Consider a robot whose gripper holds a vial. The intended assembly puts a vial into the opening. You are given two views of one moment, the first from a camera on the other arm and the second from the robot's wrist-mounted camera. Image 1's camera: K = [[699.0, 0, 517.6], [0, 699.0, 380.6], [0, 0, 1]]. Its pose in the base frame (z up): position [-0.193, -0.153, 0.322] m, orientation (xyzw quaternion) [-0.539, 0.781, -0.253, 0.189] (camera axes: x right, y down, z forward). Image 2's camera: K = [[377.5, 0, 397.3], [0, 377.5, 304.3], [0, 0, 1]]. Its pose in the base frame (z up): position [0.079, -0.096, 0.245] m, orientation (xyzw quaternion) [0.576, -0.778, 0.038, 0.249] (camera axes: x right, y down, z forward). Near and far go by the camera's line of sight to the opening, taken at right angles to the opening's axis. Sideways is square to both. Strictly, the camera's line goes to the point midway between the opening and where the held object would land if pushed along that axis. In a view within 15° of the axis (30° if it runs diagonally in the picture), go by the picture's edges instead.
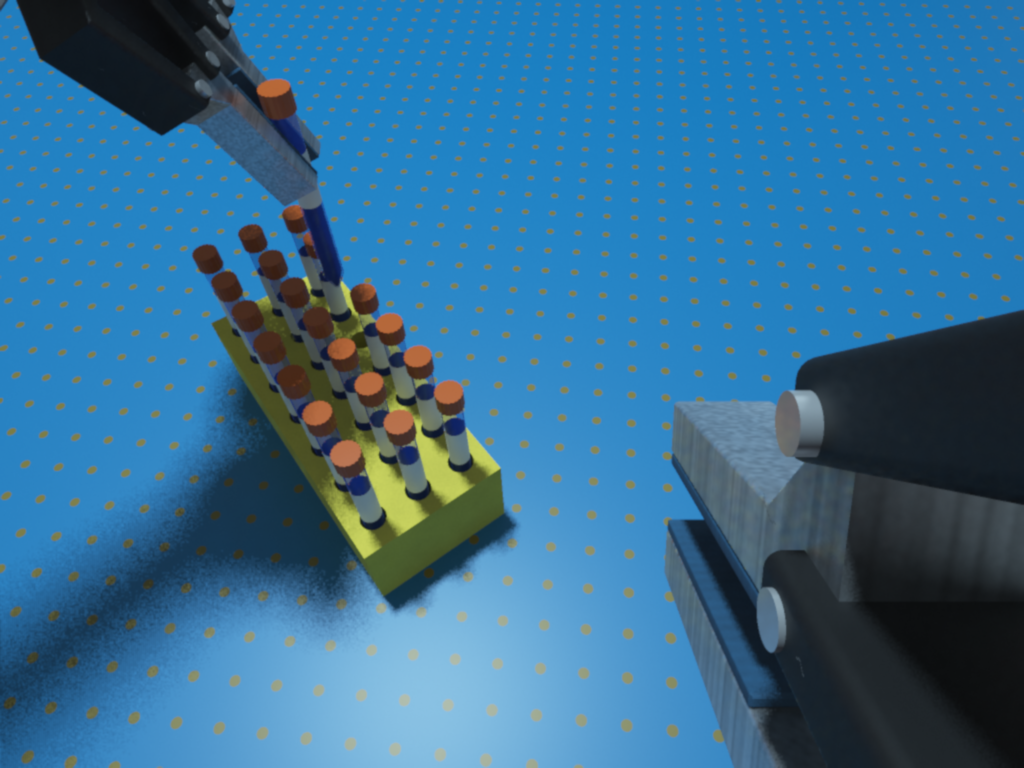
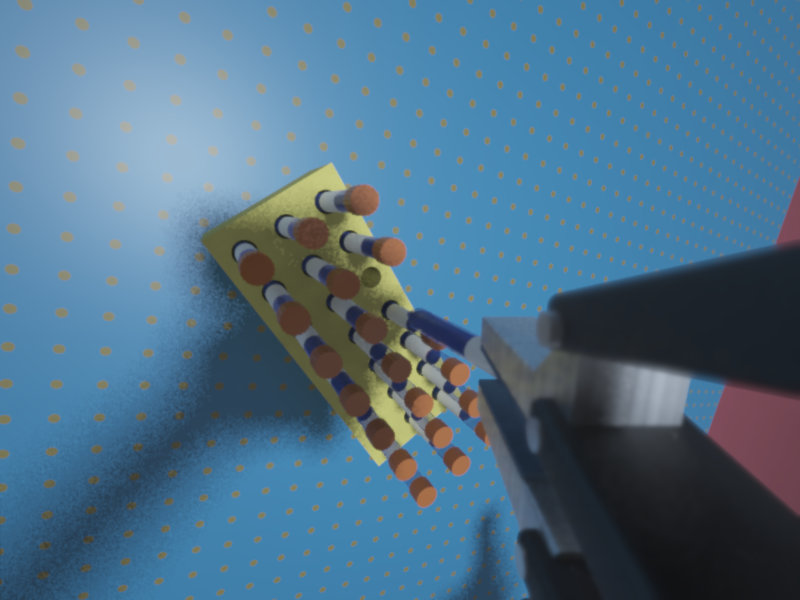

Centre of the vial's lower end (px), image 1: (337, 285)
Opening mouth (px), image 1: (361, 339)
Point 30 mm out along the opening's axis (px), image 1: (347, 294)
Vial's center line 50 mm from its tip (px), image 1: (305, 185)
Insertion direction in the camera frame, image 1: [0.02, 0.60, 0.80]
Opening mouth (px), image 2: (371, 277)
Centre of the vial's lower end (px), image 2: (409, 313)
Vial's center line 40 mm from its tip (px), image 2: (470, 346)
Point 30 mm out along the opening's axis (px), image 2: (397, 289)
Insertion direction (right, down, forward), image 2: [-0.43, -0.23, 0.87]
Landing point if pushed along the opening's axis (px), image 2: (369, 292)
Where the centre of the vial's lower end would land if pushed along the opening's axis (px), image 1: (359, 352)
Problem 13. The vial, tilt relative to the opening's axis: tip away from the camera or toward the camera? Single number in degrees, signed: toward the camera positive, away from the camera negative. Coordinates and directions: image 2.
0
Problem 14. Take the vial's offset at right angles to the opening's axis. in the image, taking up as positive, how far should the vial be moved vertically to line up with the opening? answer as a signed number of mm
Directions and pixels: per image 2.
+6.8 mm
